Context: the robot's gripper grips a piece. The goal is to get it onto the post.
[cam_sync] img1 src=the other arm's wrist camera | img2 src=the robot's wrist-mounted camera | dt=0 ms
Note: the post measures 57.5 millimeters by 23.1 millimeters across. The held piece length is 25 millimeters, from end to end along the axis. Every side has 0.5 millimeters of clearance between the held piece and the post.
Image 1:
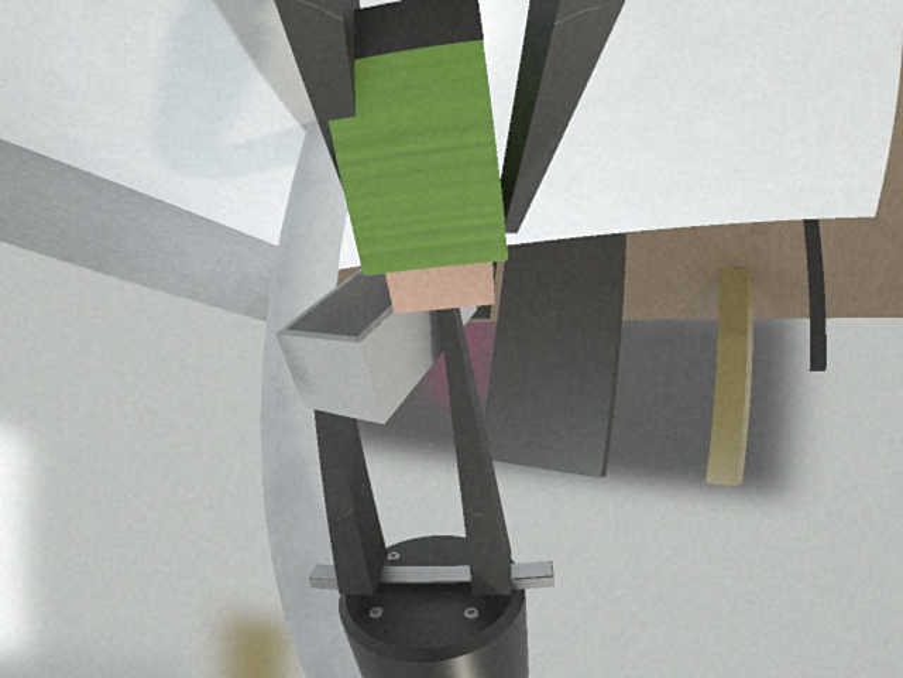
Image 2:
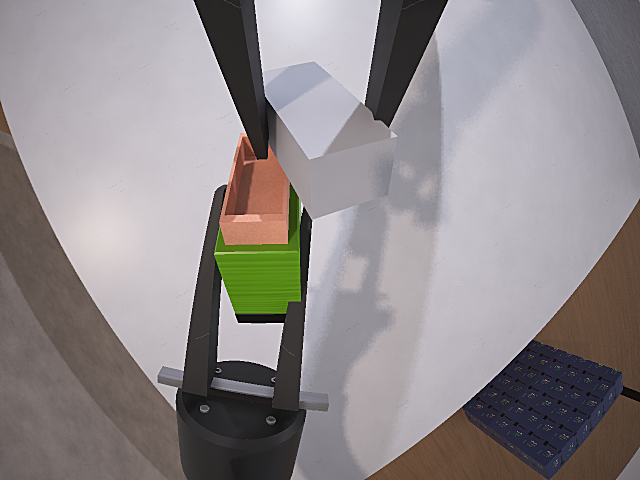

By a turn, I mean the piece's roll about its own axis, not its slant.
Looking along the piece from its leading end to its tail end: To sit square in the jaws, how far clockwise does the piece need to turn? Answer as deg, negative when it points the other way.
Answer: -22
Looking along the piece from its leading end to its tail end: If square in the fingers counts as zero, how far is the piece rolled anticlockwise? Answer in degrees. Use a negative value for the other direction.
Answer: -22
